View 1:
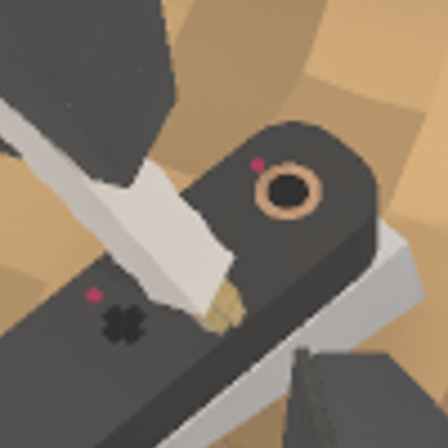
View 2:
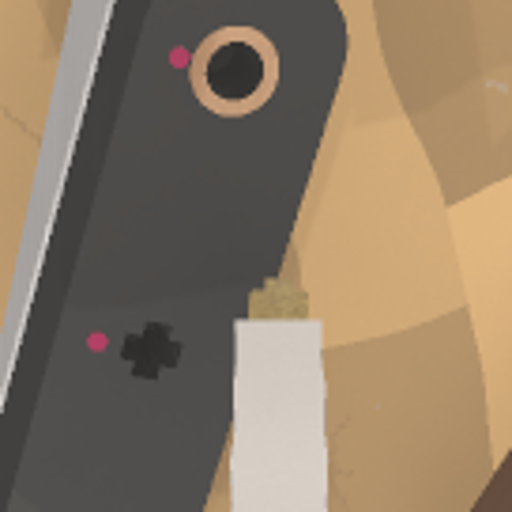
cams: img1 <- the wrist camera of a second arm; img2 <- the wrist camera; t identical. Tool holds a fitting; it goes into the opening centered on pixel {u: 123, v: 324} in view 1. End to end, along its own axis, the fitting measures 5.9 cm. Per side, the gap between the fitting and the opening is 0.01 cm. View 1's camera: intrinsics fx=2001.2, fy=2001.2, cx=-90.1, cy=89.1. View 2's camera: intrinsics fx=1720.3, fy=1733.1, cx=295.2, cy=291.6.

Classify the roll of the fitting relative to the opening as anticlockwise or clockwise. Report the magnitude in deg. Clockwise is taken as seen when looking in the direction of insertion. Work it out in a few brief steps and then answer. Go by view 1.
Across its tip, its midline runs from [216, 331] to [233, 298]
Matched to the opening, that would run from [211, 328] to [238, 301]
So it's rolled about 19° anticlockwise
So: 19° anticlockwise
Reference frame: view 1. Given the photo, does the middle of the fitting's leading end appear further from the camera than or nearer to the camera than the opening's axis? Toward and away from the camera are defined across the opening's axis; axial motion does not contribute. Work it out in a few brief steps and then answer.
View 1: tip at [224, 314], opening at [123, 324]
View 2: tip at [279, 299], opening at [151, 350]
Let g be the gap along the axis, d the offset away from view 1's camera, and s the offset to the right in view 1
s ≈ 13.4 mm
In view 1 it looks -1.4 mm out along the axis: 0.49 g + 0.87 d - 0.04 s = -1.4
In view 2 it looks 1.7 mm out along the axis: 0.44 g - 0.87 d - 0.22 s = 1.7
Solving: g = 4.1 mm, d = -3.3 mm
So: nearer
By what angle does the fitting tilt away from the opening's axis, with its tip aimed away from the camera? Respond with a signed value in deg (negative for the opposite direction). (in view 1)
-2
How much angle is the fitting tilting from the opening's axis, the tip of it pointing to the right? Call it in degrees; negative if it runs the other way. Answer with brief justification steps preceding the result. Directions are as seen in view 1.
Tip at [224, 314]
30 mm back along its center line: [128, 205]
If it were straight, that would be at [209, 192]
The difference has a component of 81.6 px to the left
At about 8.41 px/mm, that's 81.6 / 8.41 = 9.7 mm
Its rear end leans asin(9.7 / 30) = 19° that way, so its tip points to the right
So: 19
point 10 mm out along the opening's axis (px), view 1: [115, 287]
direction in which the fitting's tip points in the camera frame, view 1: [0.50, 0.52, 0.70]
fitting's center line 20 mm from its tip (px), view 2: [279, 417]
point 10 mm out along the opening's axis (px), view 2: [173, 391]
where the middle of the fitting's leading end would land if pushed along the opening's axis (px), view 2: [267, 284]
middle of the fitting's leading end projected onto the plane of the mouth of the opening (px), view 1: [226, 330]
